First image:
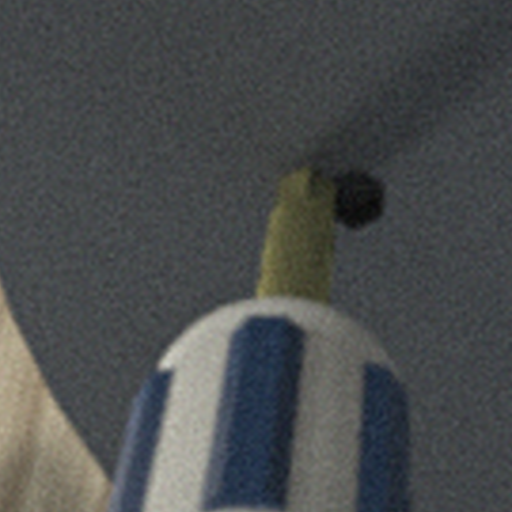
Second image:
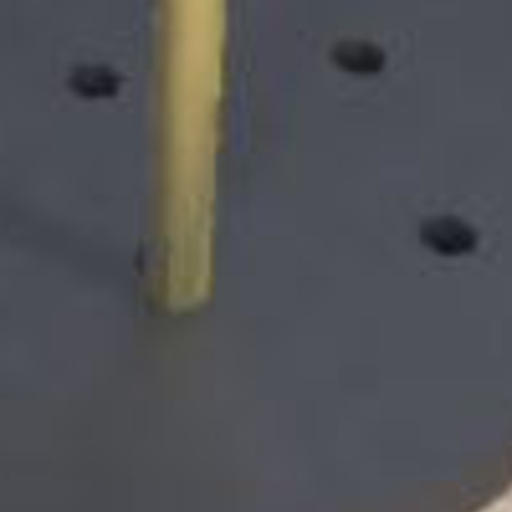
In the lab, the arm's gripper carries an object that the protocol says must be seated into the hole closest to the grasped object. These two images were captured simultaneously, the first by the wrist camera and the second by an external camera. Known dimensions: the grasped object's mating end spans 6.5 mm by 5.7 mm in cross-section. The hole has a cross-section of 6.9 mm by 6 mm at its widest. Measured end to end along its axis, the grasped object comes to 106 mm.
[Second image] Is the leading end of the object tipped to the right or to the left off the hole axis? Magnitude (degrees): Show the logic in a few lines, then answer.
Leading end at (176, 292)
30 mm back along its center line: (186, 65)
If it were straight, that would be at (203, 64)
The difference has a component of 16.7 px to the left
At about 10.35 px/mm, that's 16.7 / 10.35 = 1.6 mm
Its tail end leans asin(1.6 / 30) = 3° that way, so its leading end points to the right
Answer: 3° right
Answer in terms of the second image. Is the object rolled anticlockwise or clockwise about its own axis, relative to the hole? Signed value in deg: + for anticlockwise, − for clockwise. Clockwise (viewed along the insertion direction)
-2
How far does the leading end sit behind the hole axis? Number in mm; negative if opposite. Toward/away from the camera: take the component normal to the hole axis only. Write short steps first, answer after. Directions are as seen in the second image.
The second image: leading end at (176, 292), hole at (164, 262)
The first image: leading end at (306, 196), hole at (354, 199)
Let g be the gap along the axis, d the offset away from the second image's camera, and s the offset to the right in the second image
s ≈ 1.6 mm
In the second image it looks -2.9 mm out along the axis: 0.75 g + 0.67 d = -2.9
In the first image it looks -4.9 mm across the axis (right is positive): 0.95 d - 0.32 s = -4.9
Solving: g = 0.3 mm, d = -4.6 mm
Answer: -4.6
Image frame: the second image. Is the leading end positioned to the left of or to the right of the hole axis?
Right
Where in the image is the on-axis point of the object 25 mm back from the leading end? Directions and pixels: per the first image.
(295, 279)
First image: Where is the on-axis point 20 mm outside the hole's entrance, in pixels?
(348, 275)
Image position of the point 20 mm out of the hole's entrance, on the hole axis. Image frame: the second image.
(181, 113)
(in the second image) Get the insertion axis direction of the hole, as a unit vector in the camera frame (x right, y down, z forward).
[0.00, 0.85, 0.53]
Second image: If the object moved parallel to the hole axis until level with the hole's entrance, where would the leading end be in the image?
(176, 294)
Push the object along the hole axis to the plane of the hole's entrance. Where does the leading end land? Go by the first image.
(306, 195)
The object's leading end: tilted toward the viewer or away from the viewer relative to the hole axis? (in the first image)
Away
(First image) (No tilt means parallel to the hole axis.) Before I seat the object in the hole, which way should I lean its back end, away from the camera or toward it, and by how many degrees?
Away from the camera, by 3 degrees.
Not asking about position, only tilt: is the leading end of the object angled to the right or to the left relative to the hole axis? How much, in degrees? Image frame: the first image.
0°
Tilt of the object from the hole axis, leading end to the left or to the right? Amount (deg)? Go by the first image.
0°
